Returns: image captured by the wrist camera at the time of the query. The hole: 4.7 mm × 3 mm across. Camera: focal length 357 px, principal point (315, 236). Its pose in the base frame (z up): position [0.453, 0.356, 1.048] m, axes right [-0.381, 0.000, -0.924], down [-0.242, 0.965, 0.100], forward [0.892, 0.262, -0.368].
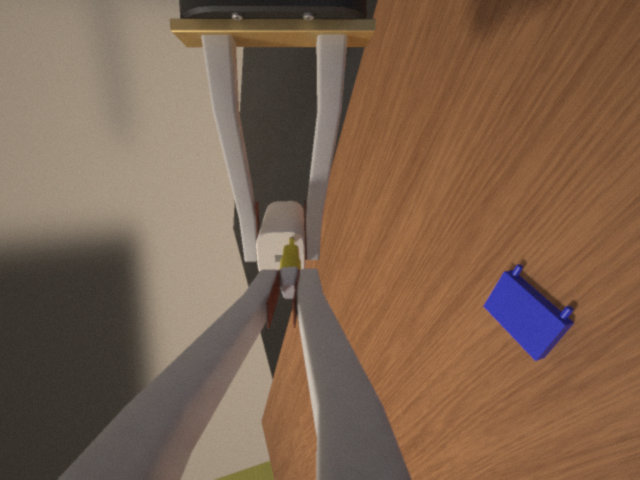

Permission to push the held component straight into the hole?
Yes. It's lined up and straight, so slide it straight in.

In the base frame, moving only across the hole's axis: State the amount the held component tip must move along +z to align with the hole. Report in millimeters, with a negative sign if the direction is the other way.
0.0

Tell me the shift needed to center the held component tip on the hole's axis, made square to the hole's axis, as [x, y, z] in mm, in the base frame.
[0.0, 0.0, 0.0]

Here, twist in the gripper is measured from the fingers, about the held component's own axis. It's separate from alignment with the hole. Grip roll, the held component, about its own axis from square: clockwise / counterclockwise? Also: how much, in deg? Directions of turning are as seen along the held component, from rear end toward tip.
Hard to tell from this view: probably between 26° clockwise and 5° counterclockwise. A closer look or another angle would help.

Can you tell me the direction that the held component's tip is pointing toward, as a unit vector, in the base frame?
[0.94, -0.09, -0.34]

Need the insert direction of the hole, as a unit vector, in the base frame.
[0.94, -0.09, -0.34]
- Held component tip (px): (291, 241)
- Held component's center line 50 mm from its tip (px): (289, 285)
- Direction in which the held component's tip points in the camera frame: [-0.04, -0.35, 0.94]
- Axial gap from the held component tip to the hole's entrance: 0.4 mm
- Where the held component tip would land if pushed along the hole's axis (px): (291, 241)
